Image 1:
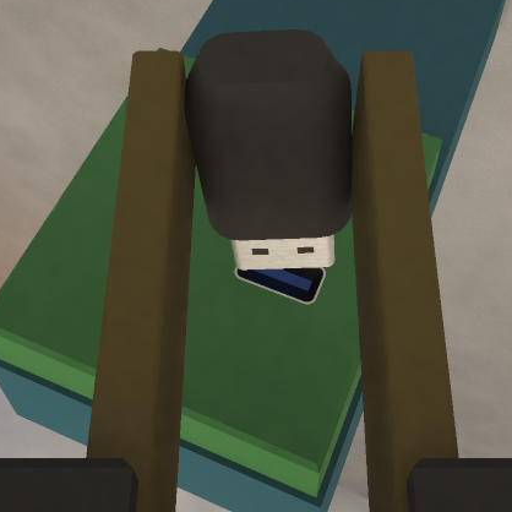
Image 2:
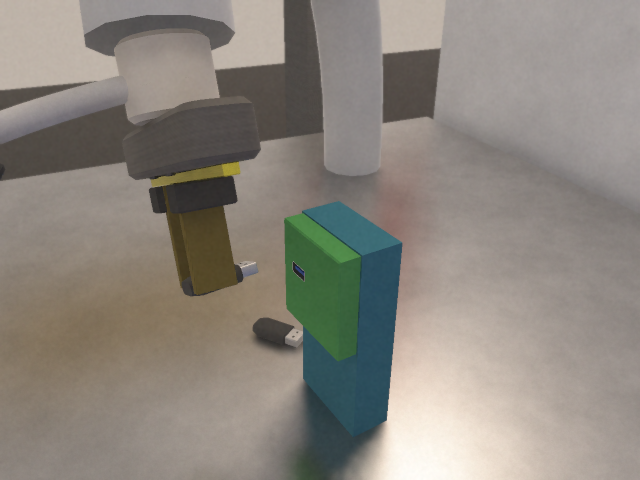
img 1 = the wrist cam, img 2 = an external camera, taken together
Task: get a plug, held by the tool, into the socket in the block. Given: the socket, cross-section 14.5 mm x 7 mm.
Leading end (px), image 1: [285, 248]
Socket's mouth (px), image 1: [280, 272]
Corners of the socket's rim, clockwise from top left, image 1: [250, 242], [325, 270], [311, 304], [234, 274]
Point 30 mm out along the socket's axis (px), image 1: [281, 179]
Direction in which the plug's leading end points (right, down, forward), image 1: [0.07, 0.65, 0.76]
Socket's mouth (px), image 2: [298, 271]
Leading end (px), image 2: [252, 266]
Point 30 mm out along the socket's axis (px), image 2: [254, 285]
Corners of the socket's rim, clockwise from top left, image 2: [292, 261], [304, 271], [304, 281], [293, 270]
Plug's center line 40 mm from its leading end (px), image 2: [189, 288]
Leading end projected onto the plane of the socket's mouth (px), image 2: [294, 253]
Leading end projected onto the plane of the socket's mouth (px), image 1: [283, 332]
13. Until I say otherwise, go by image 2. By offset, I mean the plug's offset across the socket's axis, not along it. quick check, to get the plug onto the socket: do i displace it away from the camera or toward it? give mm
away from the camera, 1.9 mm
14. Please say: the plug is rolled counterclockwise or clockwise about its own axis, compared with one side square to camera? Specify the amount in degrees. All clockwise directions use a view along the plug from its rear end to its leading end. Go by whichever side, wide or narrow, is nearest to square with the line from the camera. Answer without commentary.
Clockwise, 12°
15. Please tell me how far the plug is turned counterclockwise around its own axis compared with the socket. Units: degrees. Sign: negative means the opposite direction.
23
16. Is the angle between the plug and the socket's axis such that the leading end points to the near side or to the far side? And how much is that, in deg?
Far side, 4°
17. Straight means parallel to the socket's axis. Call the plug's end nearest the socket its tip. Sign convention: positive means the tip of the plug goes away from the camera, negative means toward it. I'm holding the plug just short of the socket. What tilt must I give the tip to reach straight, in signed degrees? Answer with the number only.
-4
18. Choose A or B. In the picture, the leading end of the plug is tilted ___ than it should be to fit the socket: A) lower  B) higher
B
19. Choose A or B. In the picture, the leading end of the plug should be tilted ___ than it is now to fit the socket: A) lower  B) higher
A
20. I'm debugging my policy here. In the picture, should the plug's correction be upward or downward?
Downward
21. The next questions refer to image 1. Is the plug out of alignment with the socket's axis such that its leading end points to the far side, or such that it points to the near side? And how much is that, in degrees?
Near side, 1°
